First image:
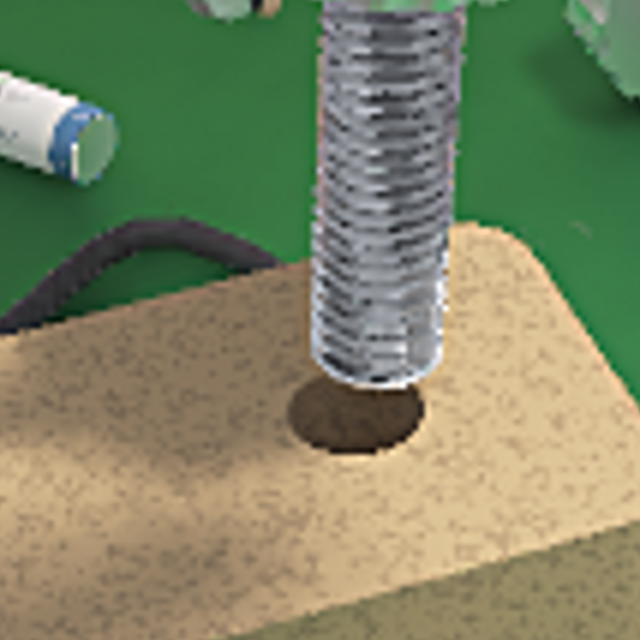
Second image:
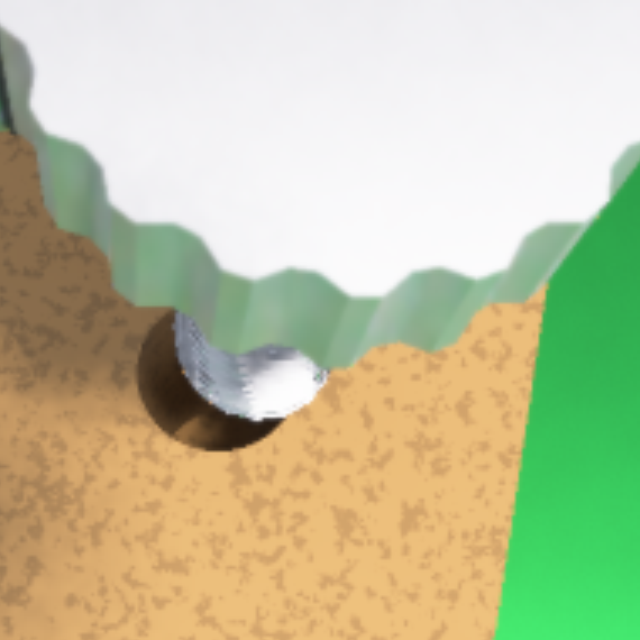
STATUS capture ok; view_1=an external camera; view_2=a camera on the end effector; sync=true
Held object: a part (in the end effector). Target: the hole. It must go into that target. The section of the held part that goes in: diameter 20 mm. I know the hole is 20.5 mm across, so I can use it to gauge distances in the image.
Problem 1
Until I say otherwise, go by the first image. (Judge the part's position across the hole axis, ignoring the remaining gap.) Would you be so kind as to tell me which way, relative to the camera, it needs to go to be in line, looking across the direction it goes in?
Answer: Toward the camera
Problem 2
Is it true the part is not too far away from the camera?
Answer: No
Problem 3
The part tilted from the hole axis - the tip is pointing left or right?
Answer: left
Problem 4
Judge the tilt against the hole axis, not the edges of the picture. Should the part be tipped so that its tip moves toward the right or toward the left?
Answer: Its tip should move toward the right.
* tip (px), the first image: (376, 351)
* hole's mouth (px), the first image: (355, 411)
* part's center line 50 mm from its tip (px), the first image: (390, 69)
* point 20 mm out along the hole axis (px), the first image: (350, 304)
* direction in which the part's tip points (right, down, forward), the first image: [-0.06, 0.74, 0.67]
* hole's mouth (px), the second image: (218, 372)
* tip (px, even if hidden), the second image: (256, 341)
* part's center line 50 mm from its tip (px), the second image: (293, 188)
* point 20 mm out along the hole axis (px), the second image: (215, 319)
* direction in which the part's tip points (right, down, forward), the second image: [-0.09, 0.23, 0.97]
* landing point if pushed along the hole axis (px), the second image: (255, 362)
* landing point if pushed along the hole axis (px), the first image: (378, 395)
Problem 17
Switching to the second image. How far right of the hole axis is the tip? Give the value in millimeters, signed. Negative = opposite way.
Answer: 4.7
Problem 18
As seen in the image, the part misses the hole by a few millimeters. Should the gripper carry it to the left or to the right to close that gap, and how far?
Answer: To the left, 4.7 mm
